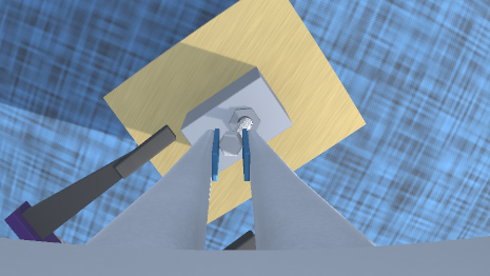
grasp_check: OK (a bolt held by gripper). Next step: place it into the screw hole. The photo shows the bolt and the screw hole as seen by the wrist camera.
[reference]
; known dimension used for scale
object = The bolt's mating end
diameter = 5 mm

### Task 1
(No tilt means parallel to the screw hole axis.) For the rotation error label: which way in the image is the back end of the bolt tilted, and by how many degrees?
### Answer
Left, 15°
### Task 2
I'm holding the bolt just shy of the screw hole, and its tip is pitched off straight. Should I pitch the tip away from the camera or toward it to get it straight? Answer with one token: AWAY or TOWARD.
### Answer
AWAY
